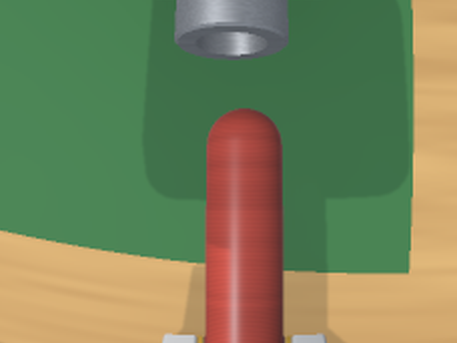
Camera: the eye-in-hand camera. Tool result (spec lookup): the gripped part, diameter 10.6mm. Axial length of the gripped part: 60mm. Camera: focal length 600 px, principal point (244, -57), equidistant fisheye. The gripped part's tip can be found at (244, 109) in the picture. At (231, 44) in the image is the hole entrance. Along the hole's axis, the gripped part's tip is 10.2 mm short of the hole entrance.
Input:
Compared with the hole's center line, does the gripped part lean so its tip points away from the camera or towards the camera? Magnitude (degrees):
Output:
0°
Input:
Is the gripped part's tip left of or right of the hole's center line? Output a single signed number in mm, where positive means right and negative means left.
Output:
1.9
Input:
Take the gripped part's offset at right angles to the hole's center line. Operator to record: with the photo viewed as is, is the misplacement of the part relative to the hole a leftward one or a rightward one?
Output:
Rightward
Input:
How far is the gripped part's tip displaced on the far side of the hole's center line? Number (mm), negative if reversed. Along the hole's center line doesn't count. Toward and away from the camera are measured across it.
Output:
-0.8
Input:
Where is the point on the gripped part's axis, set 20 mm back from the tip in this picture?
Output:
(244, 249)
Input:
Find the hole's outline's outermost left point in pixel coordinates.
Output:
(195, 43)
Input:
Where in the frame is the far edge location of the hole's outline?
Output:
(231, 54)
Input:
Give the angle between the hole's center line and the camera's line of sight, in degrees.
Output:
72
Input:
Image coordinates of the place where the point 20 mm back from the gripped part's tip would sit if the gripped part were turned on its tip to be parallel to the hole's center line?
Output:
(244, 249)
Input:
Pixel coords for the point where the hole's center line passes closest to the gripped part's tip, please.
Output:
(231, 110)
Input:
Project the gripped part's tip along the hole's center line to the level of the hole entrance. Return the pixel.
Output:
(244, 42)
